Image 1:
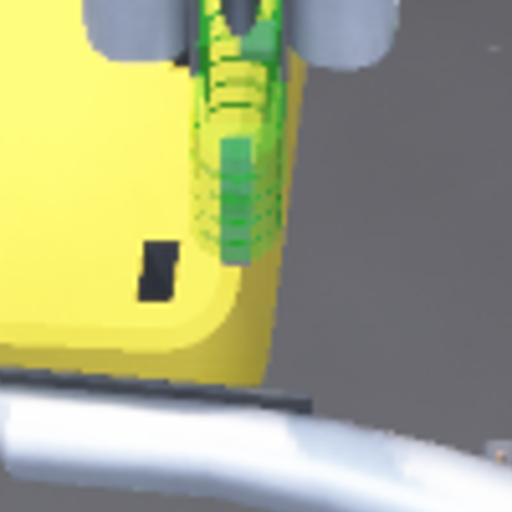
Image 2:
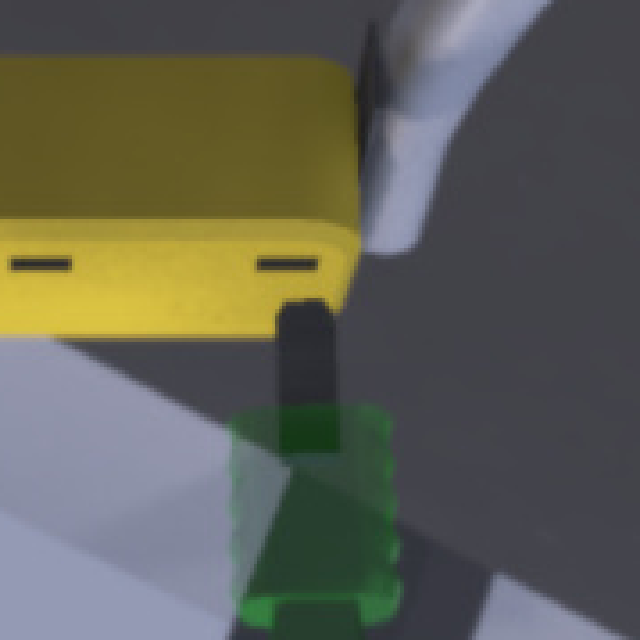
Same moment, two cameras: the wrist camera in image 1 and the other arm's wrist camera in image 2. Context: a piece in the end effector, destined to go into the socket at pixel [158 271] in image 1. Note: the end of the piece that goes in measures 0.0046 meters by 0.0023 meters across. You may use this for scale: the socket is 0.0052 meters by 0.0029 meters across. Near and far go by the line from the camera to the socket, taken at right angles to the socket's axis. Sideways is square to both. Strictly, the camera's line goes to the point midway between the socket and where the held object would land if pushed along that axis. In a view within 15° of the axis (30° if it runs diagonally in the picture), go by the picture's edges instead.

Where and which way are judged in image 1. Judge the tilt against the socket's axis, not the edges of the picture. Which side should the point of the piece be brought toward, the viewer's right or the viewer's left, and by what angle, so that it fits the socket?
The viewer's right, 9°
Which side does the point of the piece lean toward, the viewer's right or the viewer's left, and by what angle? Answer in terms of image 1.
The viewer's left, 9°
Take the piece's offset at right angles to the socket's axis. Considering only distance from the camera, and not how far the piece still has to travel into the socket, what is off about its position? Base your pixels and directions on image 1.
It is too close to the camera
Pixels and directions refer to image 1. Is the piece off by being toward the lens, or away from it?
Toward the lens, 4 mm.
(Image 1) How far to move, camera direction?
4 mm away from the camera.
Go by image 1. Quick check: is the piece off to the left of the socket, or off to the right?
It's off to the right.
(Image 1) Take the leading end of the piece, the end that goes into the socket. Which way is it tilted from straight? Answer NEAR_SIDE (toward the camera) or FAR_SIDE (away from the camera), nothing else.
FAR_SIDE
